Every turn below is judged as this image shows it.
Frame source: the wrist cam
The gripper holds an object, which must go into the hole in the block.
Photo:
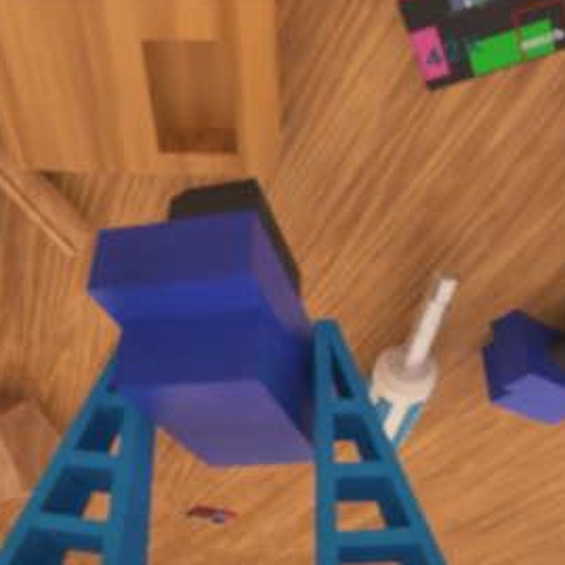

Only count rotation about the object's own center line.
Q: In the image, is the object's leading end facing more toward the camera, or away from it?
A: Away

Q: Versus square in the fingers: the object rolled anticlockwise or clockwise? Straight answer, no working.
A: Anticlockwise

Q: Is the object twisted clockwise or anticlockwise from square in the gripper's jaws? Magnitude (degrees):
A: 15° anticlockwise
